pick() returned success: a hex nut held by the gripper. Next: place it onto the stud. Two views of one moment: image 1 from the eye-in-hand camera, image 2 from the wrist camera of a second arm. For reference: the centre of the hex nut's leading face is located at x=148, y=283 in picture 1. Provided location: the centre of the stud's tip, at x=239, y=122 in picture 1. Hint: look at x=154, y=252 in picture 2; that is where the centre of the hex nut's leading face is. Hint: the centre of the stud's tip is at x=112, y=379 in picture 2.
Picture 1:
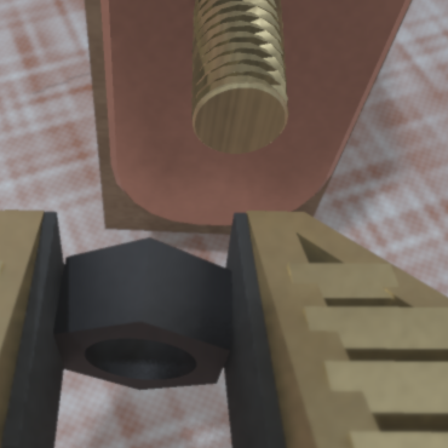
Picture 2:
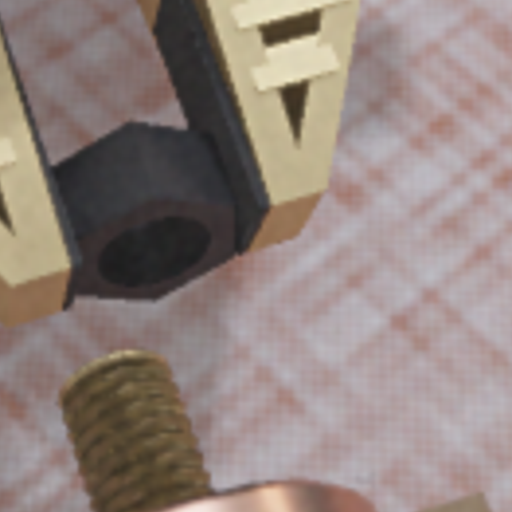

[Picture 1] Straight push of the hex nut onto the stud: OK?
Not yet. Swing the hex nut's tail end 2 degrees right, pivoting on its leading end. Shift the hex nut 7 mm right and 5 mm toward the camera. Then push it straight on.
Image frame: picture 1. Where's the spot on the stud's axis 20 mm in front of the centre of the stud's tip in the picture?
x=245, y=348
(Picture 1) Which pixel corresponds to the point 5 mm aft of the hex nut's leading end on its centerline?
x=142, y=339
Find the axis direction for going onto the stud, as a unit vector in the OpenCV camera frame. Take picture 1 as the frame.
[0.06, -0.90, 0.42]
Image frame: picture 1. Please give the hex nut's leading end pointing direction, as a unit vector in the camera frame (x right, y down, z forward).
[0.10, -0.91, 0.41]
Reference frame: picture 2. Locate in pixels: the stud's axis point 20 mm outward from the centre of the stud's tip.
x=32, y=143
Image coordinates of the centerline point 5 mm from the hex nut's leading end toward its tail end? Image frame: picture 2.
x=137, y=198
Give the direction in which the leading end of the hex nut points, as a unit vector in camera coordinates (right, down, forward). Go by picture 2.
[0.29, 0.77, -0.57]
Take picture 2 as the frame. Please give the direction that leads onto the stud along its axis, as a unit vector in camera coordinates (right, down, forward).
[0.33, 0.77, -0.54]
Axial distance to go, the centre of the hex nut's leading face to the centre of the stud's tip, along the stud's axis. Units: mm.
12 mm
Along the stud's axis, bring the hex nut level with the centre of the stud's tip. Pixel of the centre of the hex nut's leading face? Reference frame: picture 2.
x=206, y=393
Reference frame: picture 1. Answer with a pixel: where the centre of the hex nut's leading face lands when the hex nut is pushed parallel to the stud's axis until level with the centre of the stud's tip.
x=154, y=168
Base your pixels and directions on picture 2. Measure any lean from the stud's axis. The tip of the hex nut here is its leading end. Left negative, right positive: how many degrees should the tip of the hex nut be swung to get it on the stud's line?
2°
